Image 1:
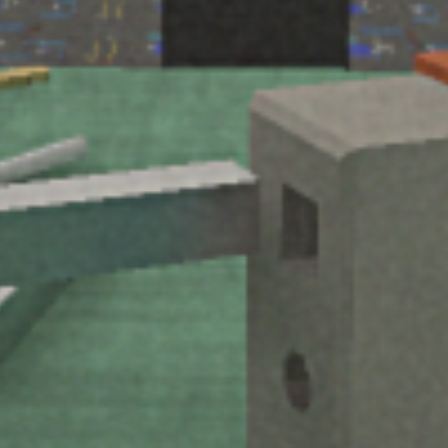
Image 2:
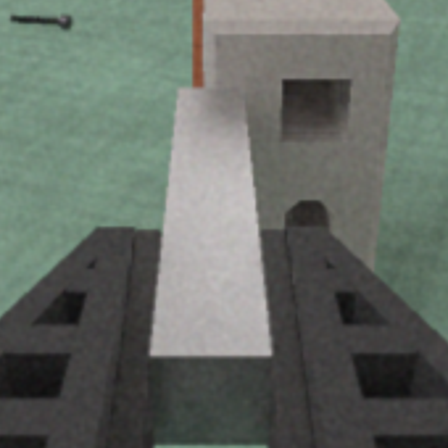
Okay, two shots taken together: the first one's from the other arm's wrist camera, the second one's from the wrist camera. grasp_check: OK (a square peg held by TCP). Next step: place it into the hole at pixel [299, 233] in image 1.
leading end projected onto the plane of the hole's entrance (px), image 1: (245, 205)

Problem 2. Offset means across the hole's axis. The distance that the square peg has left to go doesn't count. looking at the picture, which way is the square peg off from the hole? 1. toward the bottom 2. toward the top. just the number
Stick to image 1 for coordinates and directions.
2

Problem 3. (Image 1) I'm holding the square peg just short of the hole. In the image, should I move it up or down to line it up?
down
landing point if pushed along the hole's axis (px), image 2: (210, 117)

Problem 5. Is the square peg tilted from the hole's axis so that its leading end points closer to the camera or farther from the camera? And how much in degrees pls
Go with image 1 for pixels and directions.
0 degrees

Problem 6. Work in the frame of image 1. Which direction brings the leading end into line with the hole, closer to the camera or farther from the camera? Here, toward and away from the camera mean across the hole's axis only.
closer
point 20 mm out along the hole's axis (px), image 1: (137, 254)
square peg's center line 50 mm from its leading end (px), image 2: (210, 337)

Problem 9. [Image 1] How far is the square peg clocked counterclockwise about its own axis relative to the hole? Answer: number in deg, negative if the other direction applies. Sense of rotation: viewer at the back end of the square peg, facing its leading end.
0

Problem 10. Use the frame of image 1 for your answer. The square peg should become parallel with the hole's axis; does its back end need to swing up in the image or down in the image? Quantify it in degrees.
0 degrees
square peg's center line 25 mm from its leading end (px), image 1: (48, 230)
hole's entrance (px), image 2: (315, 111)
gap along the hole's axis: 0 mm
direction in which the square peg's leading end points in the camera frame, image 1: [0.88, -0.13, 0.45]
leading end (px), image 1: (244, 206)
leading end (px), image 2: (210, 118)
